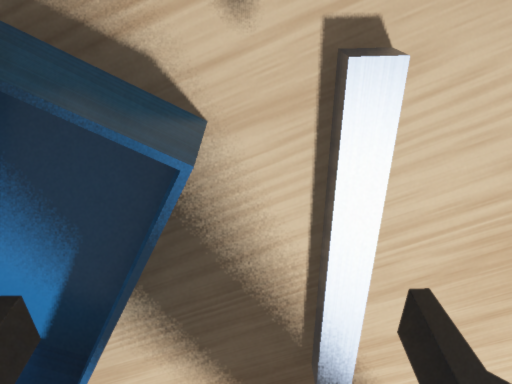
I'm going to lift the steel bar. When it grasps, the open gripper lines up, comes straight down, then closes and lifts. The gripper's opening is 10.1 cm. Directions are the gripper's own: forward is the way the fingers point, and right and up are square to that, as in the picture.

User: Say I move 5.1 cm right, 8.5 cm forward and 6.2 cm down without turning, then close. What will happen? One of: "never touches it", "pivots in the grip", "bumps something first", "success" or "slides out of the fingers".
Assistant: never touches it

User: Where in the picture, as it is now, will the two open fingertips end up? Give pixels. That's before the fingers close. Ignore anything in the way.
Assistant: (237, 273) and (417, 270)

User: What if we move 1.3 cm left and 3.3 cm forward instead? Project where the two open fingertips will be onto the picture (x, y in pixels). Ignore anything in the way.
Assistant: (44, 243) and (332, 238)

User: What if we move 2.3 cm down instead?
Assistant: (56, 370) and (389, 364)

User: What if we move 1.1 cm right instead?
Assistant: (73, 317) and (443, 310)

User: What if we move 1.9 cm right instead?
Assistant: (100, 317) and (470, 310)

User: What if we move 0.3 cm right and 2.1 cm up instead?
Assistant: (17, 259) and (430, 252)

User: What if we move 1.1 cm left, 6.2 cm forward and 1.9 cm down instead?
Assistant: (92, 235) and (319, 232)

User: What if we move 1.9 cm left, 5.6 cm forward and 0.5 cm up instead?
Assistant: (52, 197) and (306, 193)
